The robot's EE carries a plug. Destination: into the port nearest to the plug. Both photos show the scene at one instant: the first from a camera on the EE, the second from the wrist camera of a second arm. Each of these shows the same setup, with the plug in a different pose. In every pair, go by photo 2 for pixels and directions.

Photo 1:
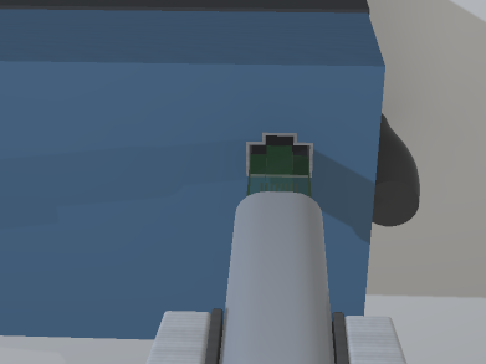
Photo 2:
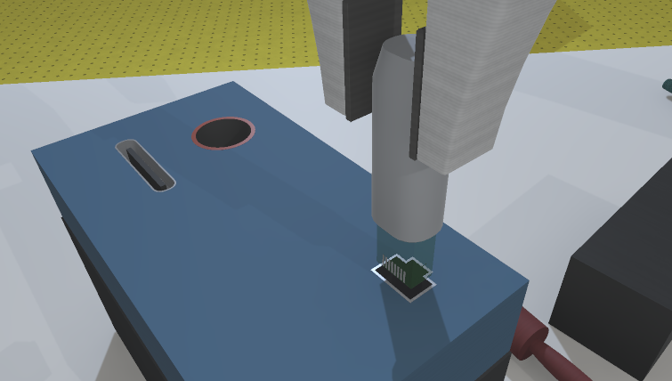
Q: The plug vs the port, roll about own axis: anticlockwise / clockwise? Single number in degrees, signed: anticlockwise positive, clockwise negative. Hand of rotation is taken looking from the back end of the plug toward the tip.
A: 0.0
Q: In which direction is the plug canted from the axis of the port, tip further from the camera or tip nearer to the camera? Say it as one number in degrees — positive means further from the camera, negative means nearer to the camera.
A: 0.0
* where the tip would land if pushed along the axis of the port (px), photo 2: (403, 277)

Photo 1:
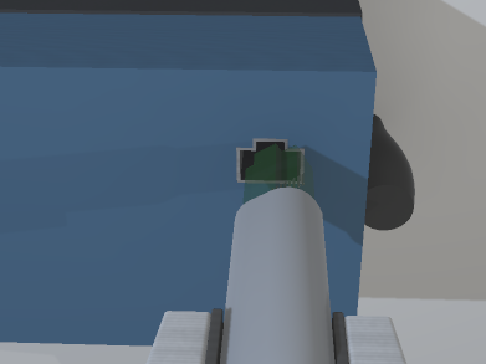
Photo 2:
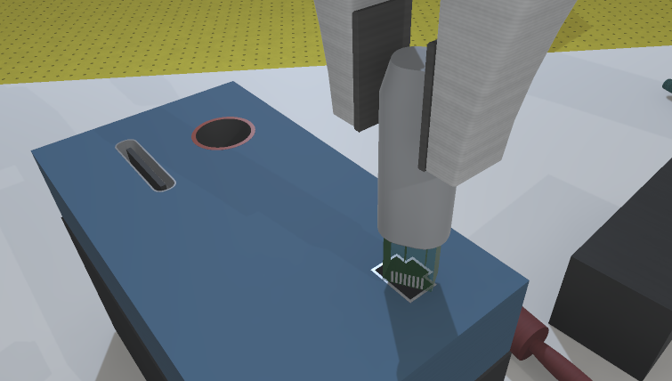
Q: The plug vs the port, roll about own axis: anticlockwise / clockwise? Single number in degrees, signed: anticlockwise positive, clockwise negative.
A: 30.8
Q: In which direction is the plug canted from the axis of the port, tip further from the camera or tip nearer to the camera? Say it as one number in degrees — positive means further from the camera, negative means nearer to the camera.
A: 0.0
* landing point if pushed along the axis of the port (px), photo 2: (410, 280)

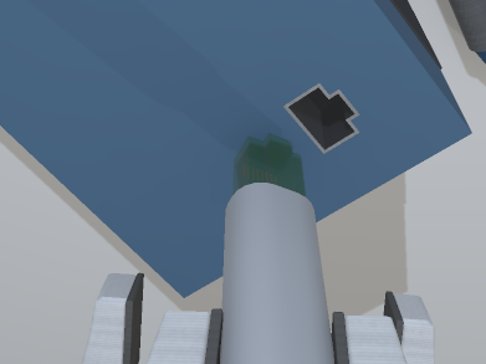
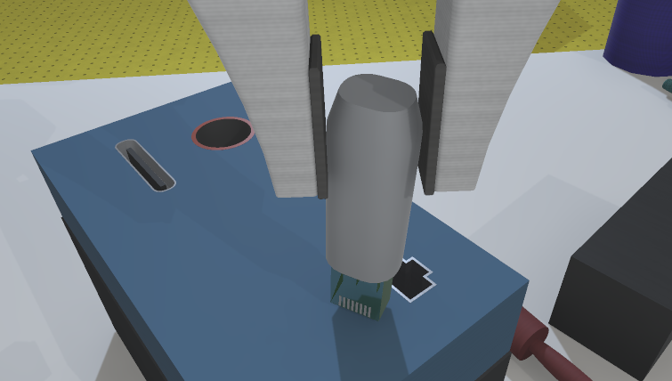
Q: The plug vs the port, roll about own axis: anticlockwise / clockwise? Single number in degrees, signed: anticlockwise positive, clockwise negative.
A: 26.4
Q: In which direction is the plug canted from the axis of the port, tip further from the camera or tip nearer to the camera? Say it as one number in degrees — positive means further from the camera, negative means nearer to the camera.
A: 4.0
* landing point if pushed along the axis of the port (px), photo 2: (360, 305)

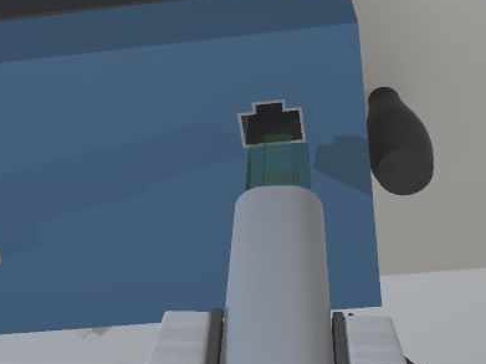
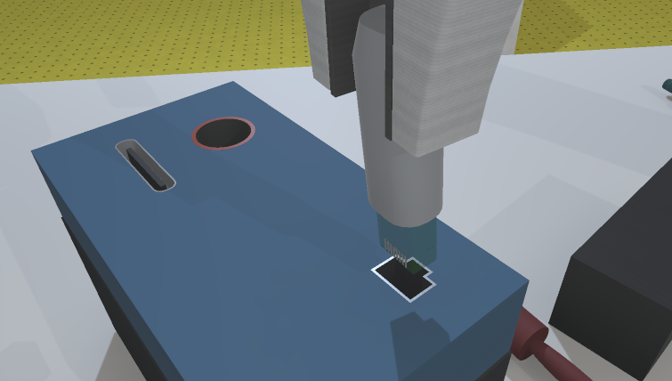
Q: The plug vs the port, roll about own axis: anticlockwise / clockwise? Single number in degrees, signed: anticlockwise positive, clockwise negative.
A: -4.3
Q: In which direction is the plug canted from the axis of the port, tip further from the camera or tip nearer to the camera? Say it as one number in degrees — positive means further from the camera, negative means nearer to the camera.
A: 3.7
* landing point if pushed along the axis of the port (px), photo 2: (405, 282)

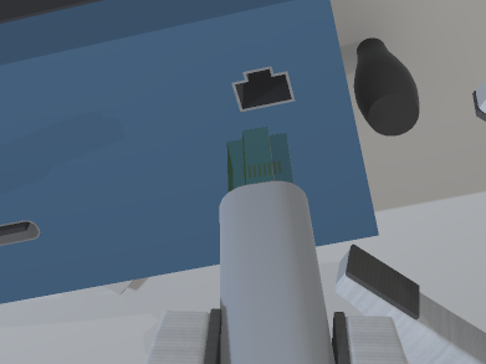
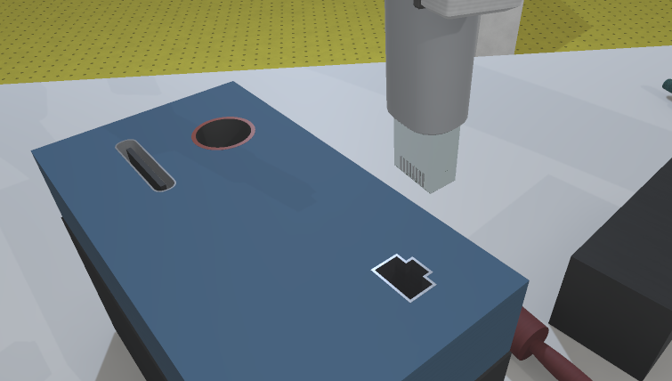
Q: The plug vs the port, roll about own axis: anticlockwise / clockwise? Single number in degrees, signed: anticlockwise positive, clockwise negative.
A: -5.1
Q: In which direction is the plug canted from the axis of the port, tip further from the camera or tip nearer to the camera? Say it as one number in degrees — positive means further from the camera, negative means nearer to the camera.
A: 4.9
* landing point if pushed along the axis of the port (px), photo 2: (416, 267)
